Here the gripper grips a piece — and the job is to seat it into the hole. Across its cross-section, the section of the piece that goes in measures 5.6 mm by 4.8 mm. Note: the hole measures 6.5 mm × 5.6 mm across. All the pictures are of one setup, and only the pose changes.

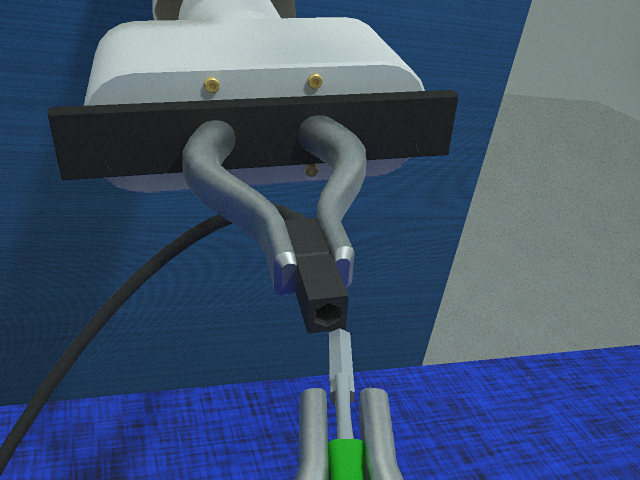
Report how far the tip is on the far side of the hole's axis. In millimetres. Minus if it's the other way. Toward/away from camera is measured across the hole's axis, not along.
+7

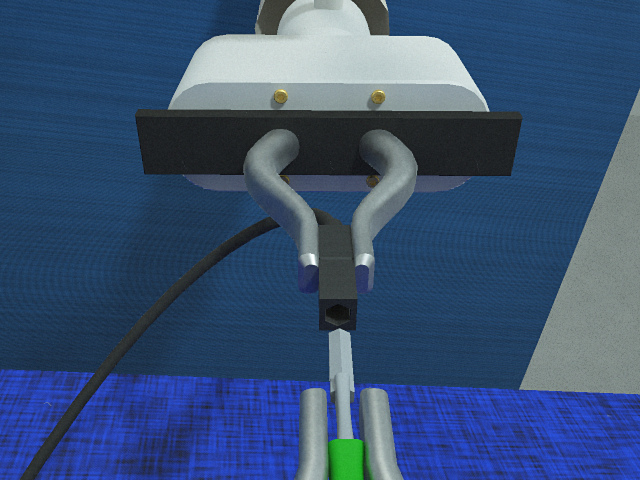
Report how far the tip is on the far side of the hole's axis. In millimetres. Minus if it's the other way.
0

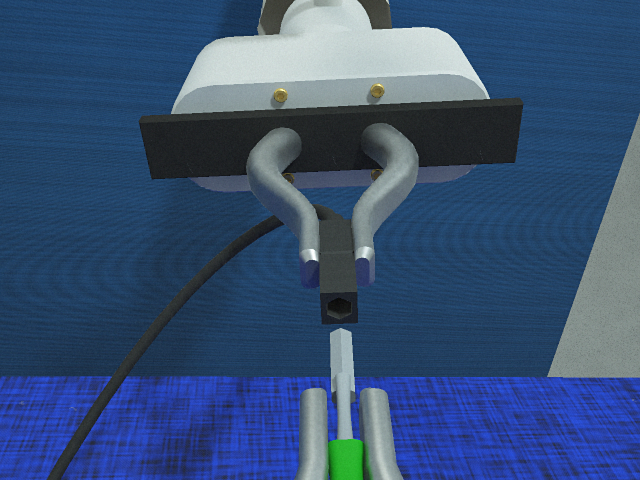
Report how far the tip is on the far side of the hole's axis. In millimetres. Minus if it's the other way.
0

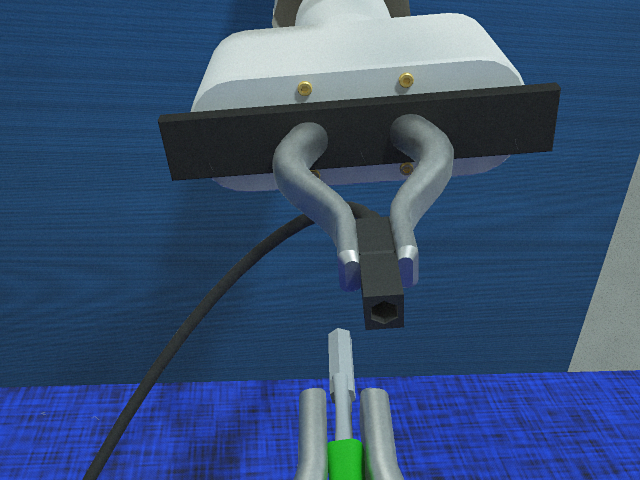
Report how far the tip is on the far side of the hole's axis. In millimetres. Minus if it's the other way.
+4

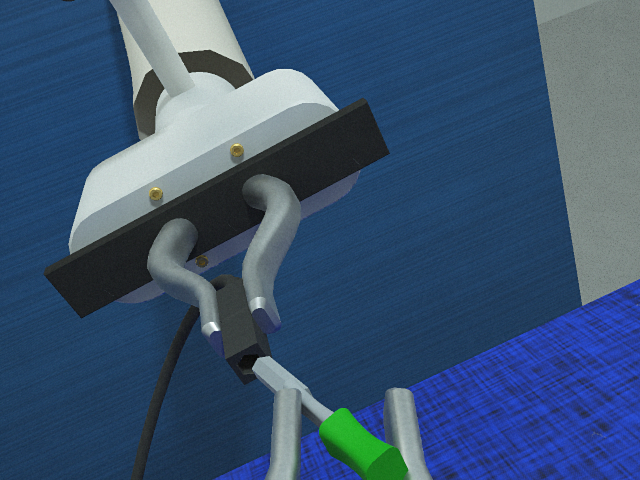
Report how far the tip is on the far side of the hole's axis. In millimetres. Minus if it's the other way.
-8

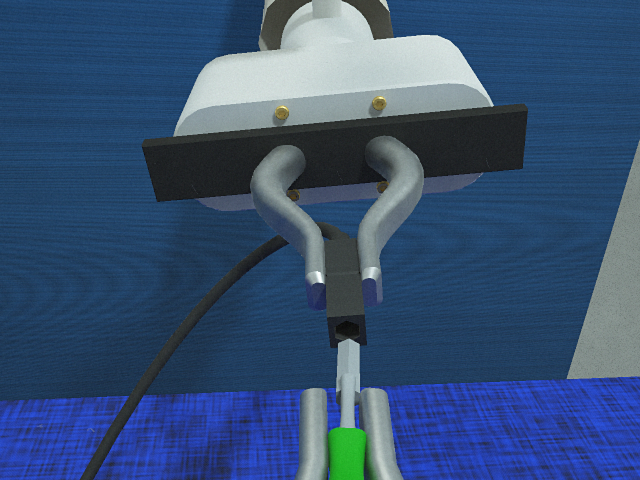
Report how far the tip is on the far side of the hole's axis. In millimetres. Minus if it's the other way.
0

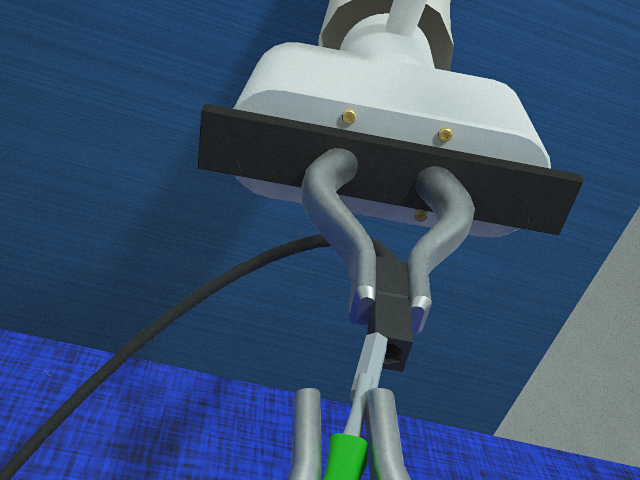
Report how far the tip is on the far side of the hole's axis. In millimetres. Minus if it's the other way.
-6

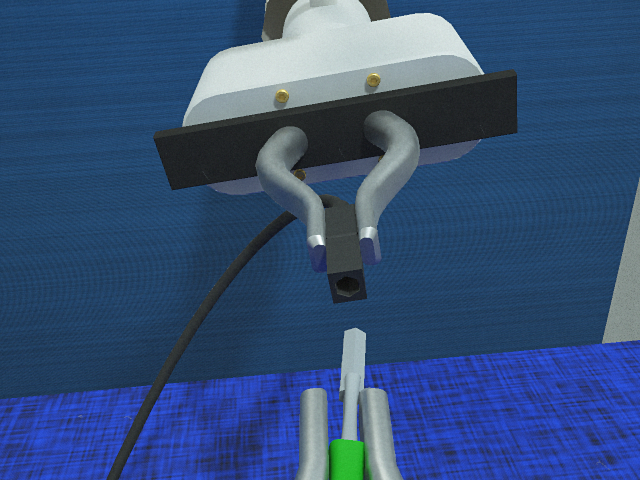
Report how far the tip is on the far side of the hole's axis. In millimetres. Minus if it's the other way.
-2
